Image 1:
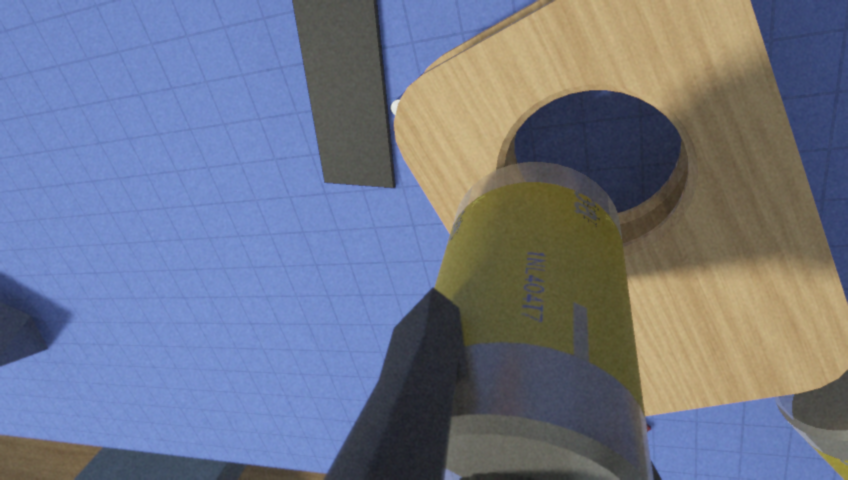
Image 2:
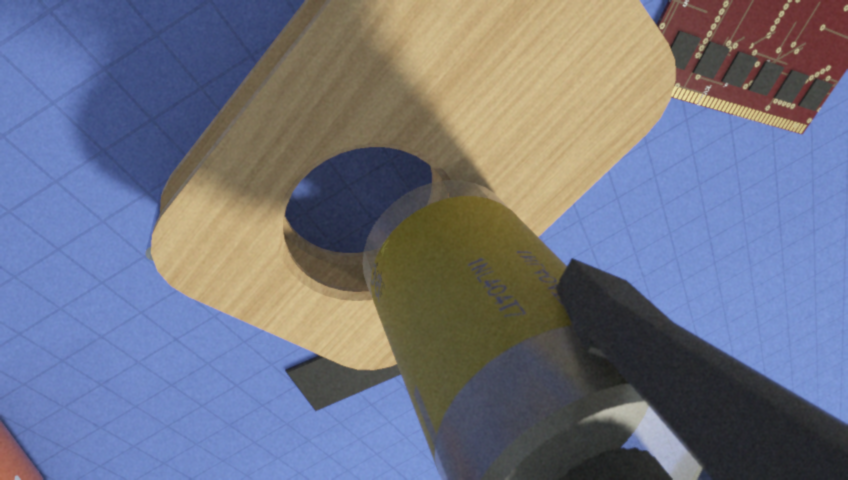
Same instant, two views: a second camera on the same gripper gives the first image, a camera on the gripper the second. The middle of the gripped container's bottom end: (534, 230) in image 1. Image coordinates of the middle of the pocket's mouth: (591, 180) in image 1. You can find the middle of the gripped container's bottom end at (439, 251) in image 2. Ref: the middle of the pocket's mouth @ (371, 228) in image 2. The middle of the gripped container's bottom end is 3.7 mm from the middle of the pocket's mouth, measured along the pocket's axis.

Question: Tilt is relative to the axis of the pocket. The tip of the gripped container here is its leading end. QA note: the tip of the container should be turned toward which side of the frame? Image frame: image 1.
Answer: Right

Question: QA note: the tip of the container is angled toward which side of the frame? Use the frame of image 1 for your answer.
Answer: Left

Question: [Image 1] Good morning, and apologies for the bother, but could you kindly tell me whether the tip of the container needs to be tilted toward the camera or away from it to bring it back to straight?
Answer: Away

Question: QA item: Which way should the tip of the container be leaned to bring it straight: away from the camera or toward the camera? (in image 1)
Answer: The tip should be leaned 3° away from the camera.

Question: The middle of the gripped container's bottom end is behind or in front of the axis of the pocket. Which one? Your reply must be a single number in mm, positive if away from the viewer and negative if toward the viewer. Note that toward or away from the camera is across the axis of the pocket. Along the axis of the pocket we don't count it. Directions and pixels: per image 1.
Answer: 16.5

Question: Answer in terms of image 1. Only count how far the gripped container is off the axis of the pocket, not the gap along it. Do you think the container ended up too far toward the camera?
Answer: No

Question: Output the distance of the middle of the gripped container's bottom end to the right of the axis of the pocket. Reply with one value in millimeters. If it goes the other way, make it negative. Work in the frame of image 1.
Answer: -12.9

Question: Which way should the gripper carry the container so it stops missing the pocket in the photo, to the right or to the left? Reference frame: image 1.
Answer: It should carry it to the right.
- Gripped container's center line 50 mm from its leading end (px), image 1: (523, 360)
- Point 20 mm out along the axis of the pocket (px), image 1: (588, 215)
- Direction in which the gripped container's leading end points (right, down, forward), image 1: [0.21, -0.58, 0.79]
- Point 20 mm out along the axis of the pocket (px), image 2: (386, 271)
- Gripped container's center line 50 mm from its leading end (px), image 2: (511, 362)
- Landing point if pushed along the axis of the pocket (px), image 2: (435, 244)
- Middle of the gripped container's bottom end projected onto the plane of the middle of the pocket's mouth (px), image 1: (536, 224)

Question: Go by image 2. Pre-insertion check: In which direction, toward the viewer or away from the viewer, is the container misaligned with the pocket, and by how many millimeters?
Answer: Away from the viewer, 14.1 mm

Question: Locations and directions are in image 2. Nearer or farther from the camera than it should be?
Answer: farther

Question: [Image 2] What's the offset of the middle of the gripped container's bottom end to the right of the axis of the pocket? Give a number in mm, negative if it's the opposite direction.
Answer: 15.5

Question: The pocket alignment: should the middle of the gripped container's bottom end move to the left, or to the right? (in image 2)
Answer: Left
